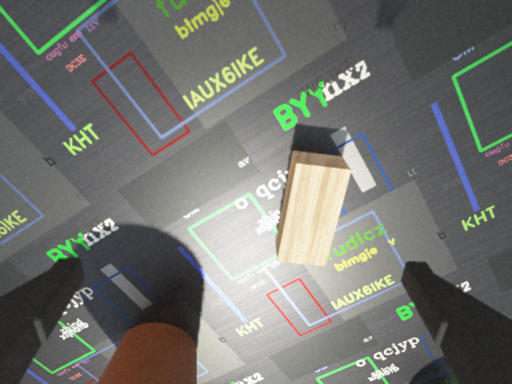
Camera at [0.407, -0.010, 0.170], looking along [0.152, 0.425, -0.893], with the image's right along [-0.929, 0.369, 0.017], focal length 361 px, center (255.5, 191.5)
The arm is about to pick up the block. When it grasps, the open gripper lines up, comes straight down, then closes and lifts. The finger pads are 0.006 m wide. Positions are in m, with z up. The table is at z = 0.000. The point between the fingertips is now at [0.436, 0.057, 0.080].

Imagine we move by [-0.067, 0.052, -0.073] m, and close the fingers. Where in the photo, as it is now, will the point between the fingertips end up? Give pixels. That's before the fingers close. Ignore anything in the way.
[402, 213]

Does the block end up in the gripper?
No.

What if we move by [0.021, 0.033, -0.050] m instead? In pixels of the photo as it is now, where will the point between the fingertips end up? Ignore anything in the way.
[230, 266]

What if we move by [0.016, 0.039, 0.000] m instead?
[245, 362]

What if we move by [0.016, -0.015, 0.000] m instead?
[176, 249]
